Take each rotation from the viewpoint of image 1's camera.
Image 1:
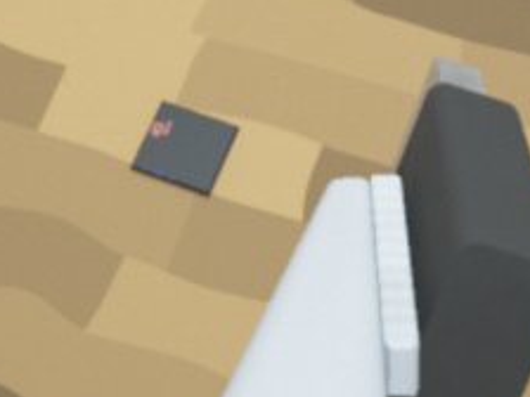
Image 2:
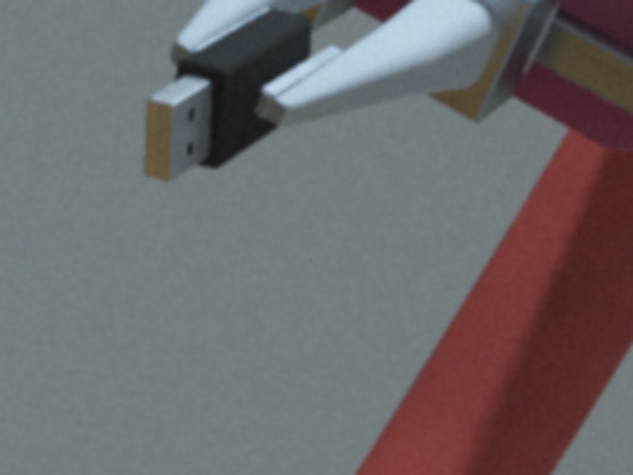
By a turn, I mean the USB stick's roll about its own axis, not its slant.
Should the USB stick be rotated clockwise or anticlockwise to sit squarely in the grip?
Anticlockwise
